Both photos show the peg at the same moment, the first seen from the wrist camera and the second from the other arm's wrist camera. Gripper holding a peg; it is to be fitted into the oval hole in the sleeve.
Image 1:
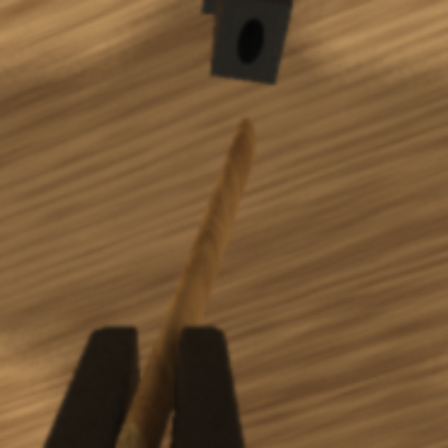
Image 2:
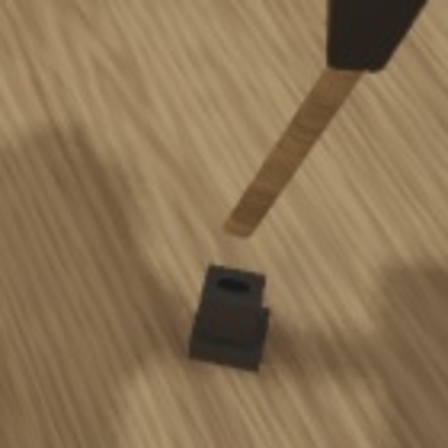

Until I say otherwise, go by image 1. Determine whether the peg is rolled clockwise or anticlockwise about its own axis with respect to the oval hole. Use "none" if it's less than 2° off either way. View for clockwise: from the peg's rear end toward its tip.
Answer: anticlockwise
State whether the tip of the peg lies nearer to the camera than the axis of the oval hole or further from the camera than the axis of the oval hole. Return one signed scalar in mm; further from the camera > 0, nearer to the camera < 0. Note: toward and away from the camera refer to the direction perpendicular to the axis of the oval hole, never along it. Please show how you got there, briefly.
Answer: Image 1: tip at [245, 143], oval hole at [250, 41]
Image 2: tip at [235, 233], oval hole at [233, 285]
Let g be the gap along the axis, d the offset away from image 1's camera, and s the offset to the right in image 1
s ≈ -0.2 mm
In image 1 it looks 13.5 mm out along the axis: 0.59 g + 0.81 d = 13.5
In image 2 it looks -0.4 mm across the axis (right is positive): -1.0 d = -0.4
Solving: g = 22.3 mm, d = 0.4 mm
Answer: 0.4
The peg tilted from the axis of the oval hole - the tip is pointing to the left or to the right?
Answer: right
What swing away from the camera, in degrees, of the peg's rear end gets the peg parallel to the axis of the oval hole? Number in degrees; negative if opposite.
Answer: 21
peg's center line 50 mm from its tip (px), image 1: [184, 318]
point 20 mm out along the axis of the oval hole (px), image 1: [247, 130]
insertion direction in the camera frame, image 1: [0.01, -0.53, 0.85]
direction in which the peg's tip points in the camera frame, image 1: [0.10, -0.20, 0.98]
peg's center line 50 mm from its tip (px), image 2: [336, 82]
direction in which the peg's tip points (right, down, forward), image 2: [-0.36, 0.59, 0.72]
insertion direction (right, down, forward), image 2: [-0.01, 0.57, 0.82]
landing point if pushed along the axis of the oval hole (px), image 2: [231, 285]
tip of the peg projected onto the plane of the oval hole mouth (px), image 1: [249, 43]
